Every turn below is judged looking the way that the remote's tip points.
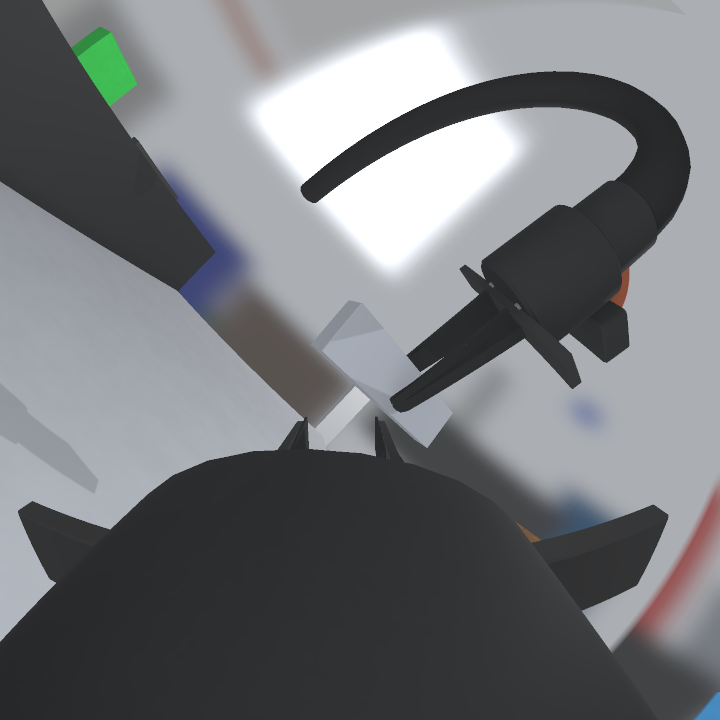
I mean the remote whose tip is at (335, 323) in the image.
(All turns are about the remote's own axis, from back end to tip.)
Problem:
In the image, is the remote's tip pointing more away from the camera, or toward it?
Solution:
toward

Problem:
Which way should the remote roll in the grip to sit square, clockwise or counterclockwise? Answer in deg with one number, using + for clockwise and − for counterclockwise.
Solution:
-30.0
